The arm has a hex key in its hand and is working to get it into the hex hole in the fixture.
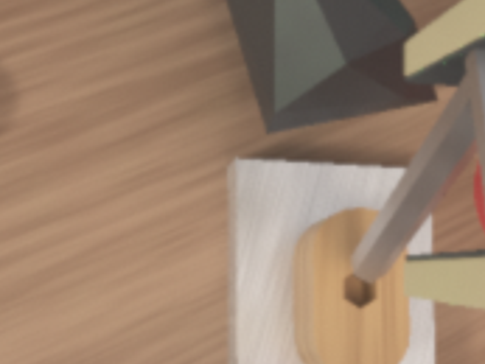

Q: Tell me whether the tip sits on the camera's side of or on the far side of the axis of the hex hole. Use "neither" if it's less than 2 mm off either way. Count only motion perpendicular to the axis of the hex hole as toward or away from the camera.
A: neither
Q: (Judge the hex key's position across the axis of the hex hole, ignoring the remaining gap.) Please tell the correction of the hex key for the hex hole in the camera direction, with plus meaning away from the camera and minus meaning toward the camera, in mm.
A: +1.2 mm
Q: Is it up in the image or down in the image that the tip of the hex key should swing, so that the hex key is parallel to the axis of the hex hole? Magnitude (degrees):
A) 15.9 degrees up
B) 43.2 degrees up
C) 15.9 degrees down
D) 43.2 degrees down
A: A
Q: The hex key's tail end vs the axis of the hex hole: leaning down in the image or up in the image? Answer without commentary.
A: Up
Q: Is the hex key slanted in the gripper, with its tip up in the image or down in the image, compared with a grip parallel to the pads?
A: Down
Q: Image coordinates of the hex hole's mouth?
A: [360, 288]
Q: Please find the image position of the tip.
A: [368, 266]
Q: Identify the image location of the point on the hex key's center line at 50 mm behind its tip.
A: [436, 167]
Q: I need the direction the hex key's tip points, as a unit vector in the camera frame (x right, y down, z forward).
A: [-0.34, 0.34, 0.88]
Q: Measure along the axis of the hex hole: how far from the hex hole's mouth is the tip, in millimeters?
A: 12.6 mm
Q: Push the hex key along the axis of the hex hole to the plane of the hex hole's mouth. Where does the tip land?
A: [350, 271]
